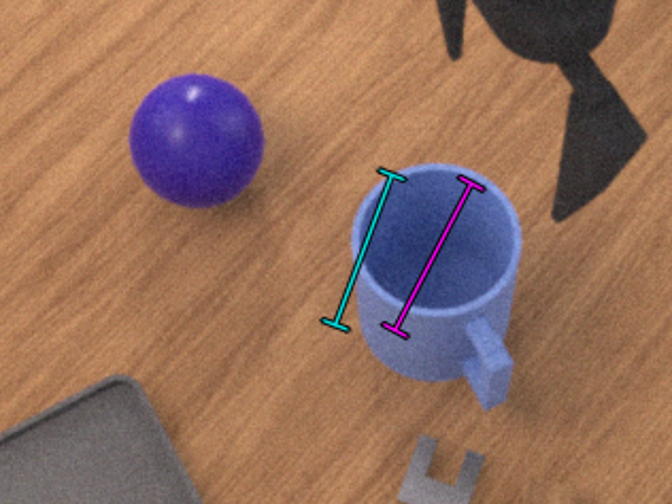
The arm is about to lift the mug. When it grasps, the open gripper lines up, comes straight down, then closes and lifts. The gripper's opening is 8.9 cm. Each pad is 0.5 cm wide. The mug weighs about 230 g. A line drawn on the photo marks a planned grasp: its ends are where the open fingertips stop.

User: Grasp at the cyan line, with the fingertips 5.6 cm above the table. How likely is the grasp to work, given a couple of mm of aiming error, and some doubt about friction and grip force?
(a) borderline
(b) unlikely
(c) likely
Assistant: b
